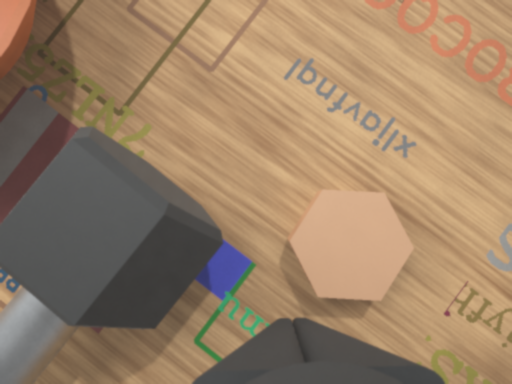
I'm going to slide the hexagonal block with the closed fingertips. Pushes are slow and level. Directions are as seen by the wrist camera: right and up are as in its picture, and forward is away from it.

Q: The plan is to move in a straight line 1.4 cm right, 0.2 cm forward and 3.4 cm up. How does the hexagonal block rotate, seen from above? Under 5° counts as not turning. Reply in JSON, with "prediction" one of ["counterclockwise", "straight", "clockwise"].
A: {"prediction": "clockwise"}
